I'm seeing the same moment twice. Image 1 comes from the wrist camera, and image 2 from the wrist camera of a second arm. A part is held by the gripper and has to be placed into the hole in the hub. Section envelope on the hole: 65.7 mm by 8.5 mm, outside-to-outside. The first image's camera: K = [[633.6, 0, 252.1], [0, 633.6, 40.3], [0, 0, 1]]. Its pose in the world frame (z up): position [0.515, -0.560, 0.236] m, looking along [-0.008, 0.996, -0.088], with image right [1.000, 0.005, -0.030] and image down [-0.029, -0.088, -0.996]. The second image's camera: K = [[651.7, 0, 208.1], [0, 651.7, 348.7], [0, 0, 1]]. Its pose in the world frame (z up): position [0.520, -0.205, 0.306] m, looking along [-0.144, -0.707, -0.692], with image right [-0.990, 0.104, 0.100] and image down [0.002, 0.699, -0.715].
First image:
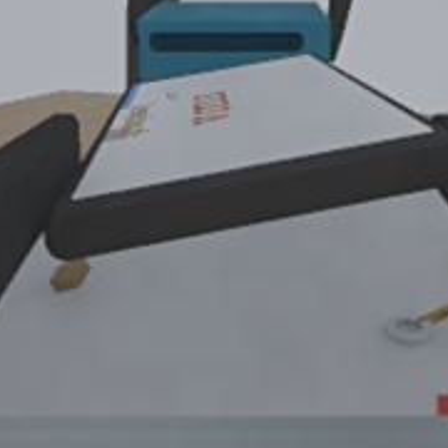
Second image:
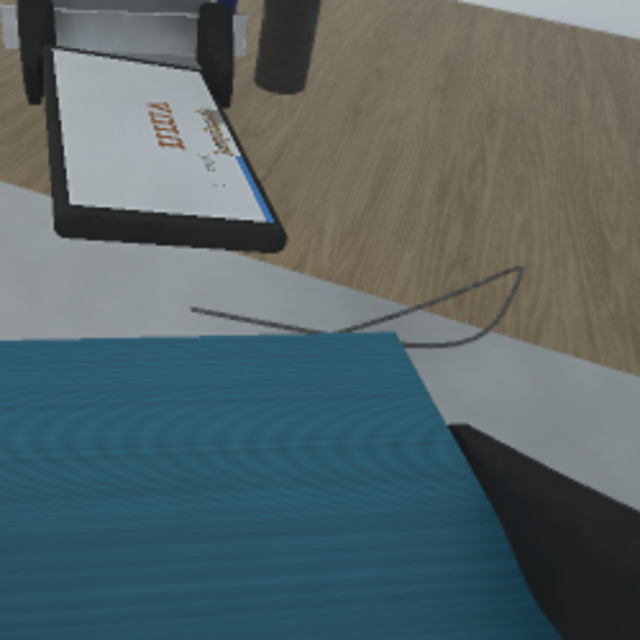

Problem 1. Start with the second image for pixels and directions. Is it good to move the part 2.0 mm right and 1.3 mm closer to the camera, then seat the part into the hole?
No. Tilt the part's rear end 4.7 deg right and 6.3 deg farther from the camera, pivoting on its tip. Roll it 9.0 deg clockwise, as seen from its rear end. Then make that move, and slide it straight in.
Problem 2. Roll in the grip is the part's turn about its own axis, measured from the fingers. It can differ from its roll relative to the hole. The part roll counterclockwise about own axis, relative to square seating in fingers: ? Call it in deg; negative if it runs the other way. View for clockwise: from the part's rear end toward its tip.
9.3
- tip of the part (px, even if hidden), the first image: [223, 79]
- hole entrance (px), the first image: [225, 42]
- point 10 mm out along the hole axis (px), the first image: [224, 46]
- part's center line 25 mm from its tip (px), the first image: [227, 92]
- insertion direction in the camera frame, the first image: [0.00, -0.18, 0.98]
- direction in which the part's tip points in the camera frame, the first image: [-0.10, -0.09, 0.99]
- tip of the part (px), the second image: [177, 236]
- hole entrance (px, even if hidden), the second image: [208, 371]
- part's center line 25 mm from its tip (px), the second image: [162, 188]
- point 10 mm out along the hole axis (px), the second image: [203, 340]
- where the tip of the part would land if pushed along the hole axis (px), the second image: [199, 377]
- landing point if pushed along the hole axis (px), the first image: [229, 45]
